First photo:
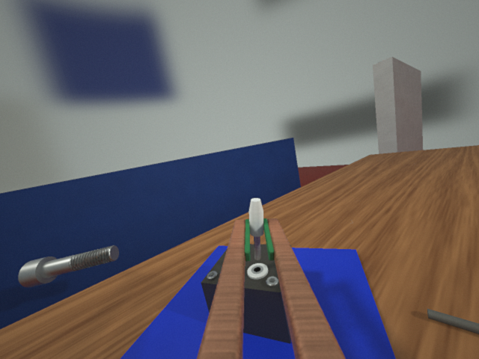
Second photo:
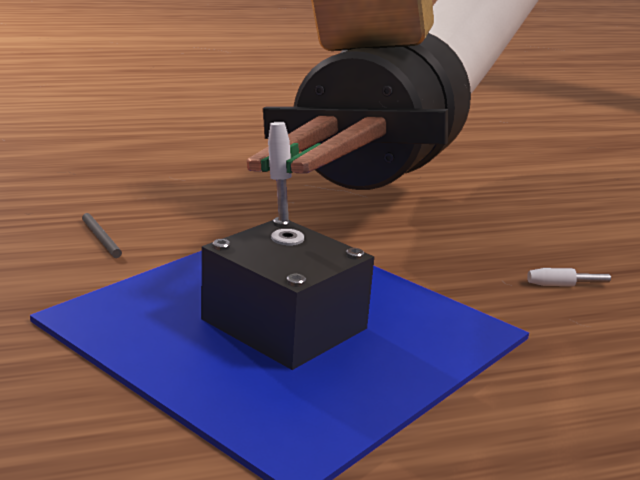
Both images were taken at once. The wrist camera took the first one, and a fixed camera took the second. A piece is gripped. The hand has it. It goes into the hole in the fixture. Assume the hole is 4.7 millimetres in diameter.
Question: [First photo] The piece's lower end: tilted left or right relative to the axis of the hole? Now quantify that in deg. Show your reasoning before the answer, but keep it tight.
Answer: Lower end at (257, 258)
30 mm back along its center line: (256, 214)
If it were straight, that would be at (248, 214)
The difference has a component of 7.2 px right
At about 1.69 px/mm, that's 7.2 / 1.69 = 4.3 mm
Its rear end leans asin(4.3 / 30) = 8° that way, so its lower end points left
Answer: Left, 8°

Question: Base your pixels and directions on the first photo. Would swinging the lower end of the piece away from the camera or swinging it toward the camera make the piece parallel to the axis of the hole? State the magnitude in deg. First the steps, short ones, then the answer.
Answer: Lower end at (257, 258)
30 mm back along its center line: (256, 214)
If it were straight, that would be at (248, 214)
The difference has a component of 1.5 px toward the camera
At about 0.6 px/mm, that's 1.5 / 0.6 = 2.5 mm
Its rear end leans asin(2.5 / 30) = 5° that way, so its lower end points away from the camera
Answer: Toward, 5°

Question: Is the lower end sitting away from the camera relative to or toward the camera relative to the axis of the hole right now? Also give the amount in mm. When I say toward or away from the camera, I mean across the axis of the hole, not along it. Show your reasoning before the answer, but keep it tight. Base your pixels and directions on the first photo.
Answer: The first photo: lower end at (257, 258), hole at (257, 269)
The second photo: lower end at (283, 220), hole at (287, 235)
Let g be the gap along the axis, d the offset away from the first photo's camera, and s the offset to the right in the first photo
s ≈ 1.7 mm
In the first photo it looks 5.9 mm out along the axis: 0.81 g + 0.59 d = 5.9
In the second photo it looks 5.6 mm out along the axis: 0.91 g - 0.4 d + 0.13 s = 5.6
Solving: g = 6.4 mm, d = 1.2 mm
Answer: Away, 1.2 mm

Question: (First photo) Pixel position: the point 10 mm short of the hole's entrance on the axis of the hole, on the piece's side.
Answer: (254, 255)

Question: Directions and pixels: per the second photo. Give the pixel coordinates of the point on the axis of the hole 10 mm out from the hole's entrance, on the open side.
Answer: (289, 212)

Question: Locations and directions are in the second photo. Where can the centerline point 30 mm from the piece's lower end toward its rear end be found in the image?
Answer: (279, 147)

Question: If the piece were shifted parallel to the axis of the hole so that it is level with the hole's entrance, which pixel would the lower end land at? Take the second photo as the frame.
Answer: (283, 235)

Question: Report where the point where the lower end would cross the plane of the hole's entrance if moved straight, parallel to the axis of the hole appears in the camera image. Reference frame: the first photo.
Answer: (259, 267)

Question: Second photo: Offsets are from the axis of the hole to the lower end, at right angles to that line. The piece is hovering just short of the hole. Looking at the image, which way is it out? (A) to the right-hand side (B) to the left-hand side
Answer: B

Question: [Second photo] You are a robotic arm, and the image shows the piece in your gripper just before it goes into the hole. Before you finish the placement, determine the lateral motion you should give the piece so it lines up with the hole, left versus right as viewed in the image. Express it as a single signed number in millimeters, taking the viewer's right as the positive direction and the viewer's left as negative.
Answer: +1.9 mm
